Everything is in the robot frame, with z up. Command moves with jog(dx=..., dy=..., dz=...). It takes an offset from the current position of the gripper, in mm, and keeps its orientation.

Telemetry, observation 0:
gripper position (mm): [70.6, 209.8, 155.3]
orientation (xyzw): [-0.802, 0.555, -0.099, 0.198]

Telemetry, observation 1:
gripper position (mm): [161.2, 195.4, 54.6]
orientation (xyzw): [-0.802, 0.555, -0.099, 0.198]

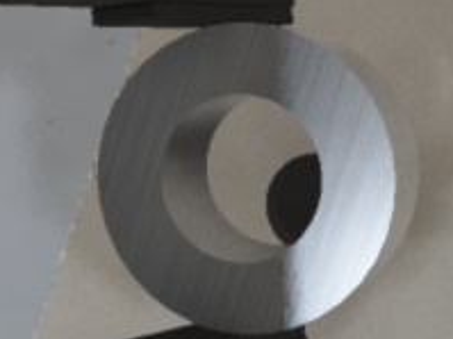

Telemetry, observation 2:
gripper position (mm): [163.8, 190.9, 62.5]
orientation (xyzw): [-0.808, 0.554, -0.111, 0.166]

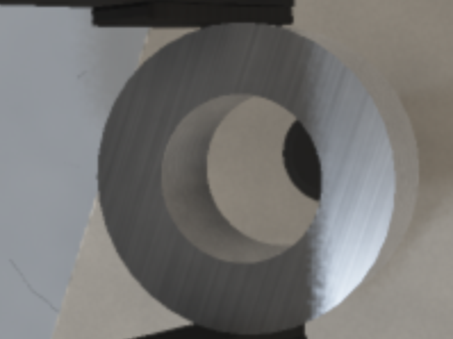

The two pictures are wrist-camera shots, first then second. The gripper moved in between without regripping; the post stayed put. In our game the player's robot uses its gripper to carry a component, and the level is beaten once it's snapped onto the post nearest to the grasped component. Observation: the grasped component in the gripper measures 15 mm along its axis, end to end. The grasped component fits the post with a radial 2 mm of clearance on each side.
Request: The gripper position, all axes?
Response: [163.8, 190.9, 62.5]
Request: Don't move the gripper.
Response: jog(dx=0.0, dy=0.0, dz=0.0)
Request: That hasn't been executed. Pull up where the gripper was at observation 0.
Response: [70.6, 209.8, 155.3]
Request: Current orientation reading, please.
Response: [-0.808, 0.554, -0.111, 0.166]
